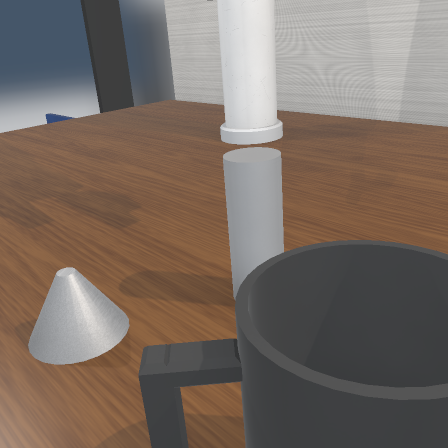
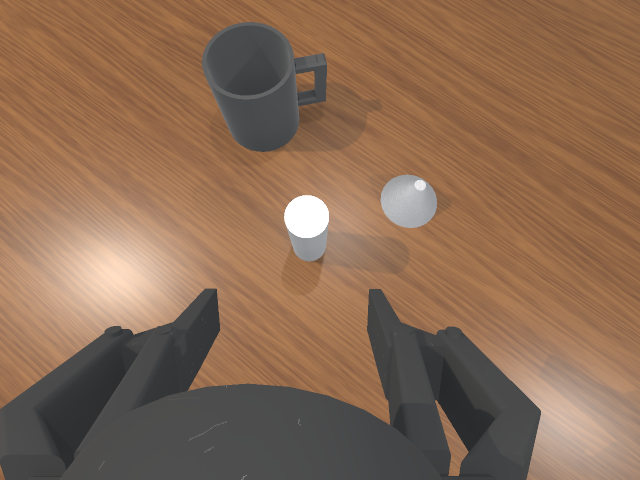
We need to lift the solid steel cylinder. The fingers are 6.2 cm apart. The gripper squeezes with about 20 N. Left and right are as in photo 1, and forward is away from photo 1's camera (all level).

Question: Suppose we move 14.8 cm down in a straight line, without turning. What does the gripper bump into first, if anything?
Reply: Nothing
